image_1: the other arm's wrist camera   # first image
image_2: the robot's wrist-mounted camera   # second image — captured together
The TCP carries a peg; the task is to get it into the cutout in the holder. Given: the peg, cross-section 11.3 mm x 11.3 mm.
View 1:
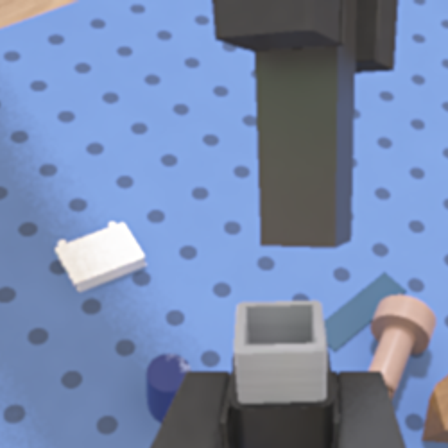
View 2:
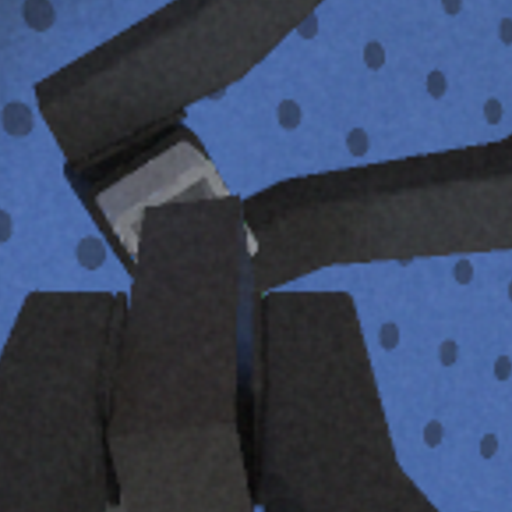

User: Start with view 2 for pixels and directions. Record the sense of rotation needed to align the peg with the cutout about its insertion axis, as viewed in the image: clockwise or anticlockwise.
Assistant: anticlockwise
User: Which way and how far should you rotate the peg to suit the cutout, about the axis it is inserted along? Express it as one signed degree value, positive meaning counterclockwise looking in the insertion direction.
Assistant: +18°
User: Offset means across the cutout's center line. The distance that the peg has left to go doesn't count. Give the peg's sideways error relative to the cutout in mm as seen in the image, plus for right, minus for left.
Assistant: -2.5 mm
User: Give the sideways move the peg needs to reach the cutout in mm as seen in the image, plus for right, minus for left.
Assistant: +2.5 mm
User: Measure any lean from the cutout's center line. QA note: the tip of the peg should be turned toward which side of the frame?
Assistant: Left
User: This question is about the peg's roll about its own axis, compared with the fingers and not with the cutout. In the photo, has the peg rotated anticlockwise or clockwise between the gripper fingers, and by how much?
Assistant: It has rotated 9° anticlockwise between the fingers.
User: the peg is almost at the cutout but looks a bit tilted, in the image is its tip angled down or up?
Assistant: its tip is angled up.
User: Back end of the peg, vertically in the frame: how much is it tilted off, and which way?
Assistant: 9°, down
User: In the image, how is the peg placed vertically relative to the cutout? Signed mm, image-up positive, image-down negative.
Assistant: +4.0 mm
